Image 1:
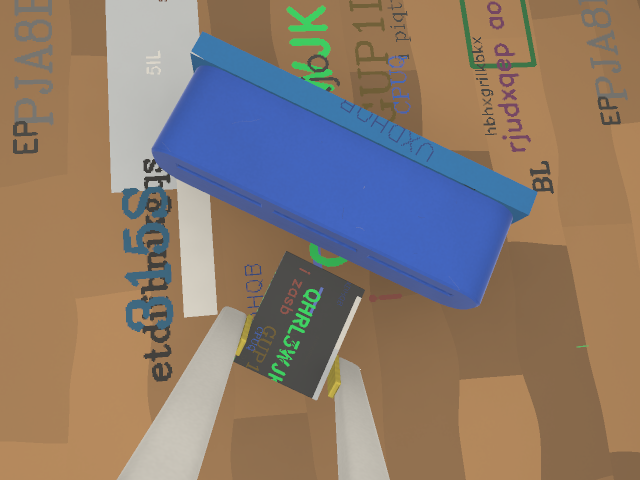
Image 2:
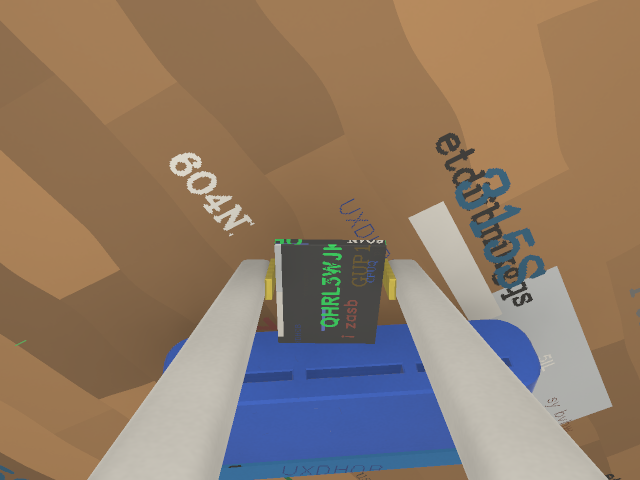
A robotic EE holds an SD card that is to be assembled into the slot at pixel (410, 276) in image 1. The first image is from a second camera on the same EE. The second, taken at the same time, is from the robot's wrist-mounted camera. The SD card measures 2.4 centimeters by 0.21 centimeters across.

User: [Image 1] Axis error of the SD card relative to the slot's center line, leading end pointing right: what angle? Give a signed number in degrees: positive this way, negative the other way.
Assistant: 0
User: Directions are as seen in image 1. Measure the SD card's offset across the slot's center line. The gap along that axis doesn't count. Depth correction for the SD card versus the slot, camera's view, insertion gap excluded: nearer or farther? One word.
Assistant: nearer
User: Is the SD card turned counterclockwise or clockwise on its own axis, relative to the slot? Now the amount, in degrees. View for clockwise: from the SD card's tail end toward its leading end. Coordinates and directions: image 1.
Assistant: Clockwise, 5°
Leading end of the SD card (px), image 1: (325, 270)
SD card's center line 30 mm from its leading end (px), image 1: (278, 373)
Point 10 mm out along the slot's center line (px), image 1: (396, 310)
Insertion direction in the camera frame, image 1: [0.41, -0.88, 0.23]
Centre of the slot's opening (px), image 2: (243, 377)
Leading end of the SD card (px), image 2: (326, 340)
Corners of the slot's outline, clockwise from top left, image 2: (193, 376), (291, 370), (292, 379), (193, 385)
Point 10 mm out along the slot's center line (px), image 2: (240, 351)
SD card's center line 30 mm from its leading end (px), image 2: (330, 249)
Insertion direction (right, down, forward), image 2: [-0.02, 0.77, 0.64]
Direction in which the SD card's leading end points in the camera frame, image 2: [-0.02, 0.77, 0.64]
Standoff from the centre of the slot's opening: 8 mm
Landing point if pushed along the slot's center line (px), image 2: (325, 360)
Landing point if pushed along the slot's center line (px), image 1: (337, 245)
